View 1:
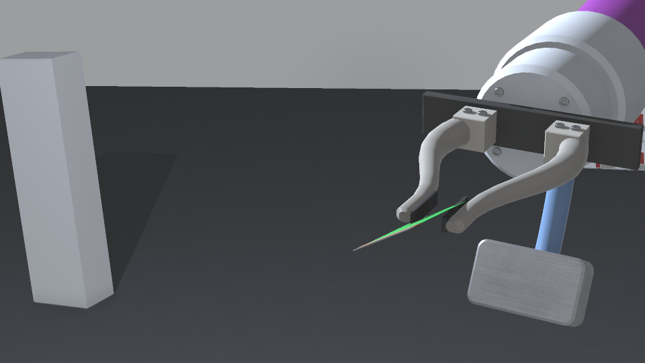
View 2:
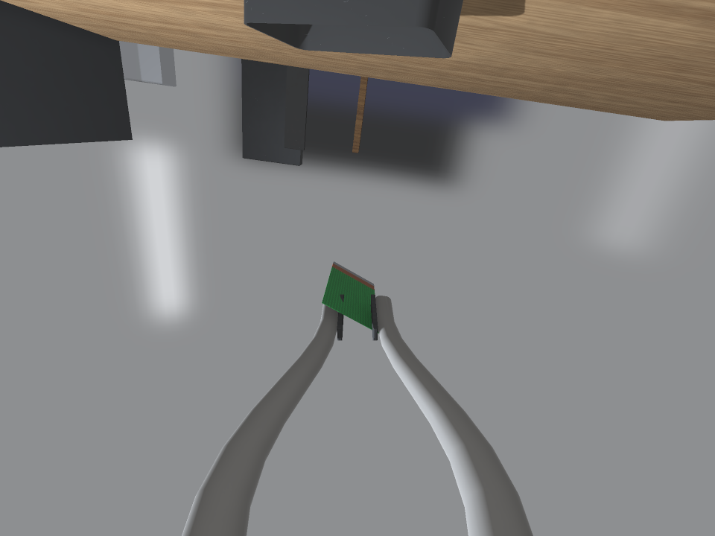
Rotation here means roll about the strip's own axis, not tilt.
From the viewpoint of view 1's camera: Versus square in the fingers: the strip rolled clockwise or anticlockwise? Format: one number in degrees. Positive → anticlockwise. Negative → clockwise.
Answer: 31

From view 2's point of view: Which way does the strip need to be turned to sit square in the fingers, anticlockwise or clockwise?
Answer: anticlockwise

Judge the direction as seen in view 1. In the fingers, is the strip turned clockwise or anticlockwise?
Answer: anticlockwise

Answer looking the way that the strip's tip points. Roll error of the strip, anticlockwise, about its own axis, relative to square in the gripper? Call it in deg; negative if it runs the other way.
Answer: -31
